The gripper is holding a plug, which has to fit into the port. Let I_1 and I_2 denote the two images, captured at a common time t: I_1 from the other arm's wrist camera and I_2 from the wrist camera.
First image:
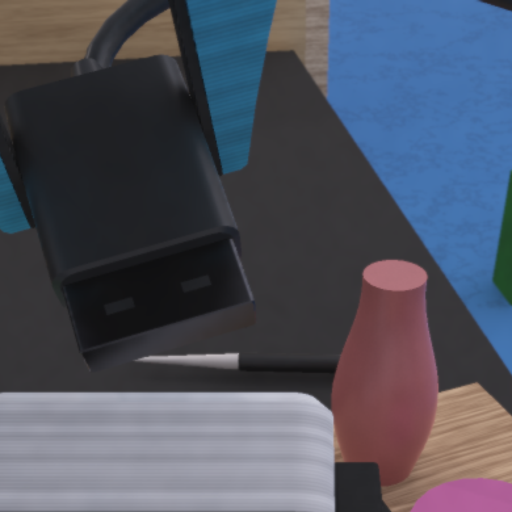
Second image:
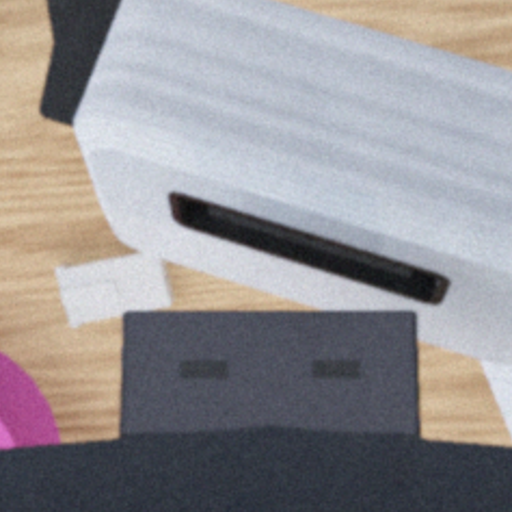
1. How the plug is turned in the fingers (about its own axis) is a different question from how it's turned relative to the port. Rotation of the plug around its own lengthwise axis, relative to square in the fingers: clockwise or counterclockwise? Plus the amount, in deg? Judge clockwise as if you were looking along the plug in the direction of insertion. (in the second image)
0 degrees

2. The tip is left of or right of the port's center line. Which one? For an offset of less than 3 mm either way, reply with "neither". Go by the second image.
neither

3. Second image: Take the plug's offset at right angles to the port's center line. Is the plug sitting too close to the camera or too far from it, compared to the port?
Too close

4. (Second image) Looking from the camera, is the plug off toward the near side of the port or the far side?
Near side

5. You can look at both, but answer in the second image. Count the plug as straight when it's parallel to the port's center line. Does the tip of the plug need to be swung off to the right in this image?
Yes.

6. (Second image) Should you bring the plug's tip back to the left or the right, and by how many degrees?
The right, 18°
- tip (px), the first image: (171, 338)
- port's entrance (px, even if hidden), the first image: (171, 418)
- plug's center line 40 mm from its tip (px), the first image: (101, 117)
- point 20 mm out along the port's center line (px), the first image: (177, 295)
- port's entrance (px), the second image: (306, 249)
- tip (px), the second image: (270, 320)
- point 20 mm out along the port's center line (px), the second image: (239, 447)
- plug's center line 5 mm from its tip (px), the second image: (270, 376)
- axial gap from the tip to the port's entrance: 9.6 mm
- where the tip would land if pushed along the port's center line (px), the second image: (303, 222)
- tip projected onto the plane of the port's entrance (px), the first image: (168, 401)

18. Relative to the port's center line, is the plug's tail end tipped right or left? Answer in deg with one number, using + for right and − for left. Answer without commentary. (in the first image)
-18

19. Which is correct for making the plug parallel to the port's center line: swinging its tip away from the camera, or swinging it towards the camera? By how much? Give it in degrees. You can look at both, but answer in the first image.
away, 4 degrees

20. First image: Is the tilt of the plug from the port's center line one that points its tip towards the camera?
yes
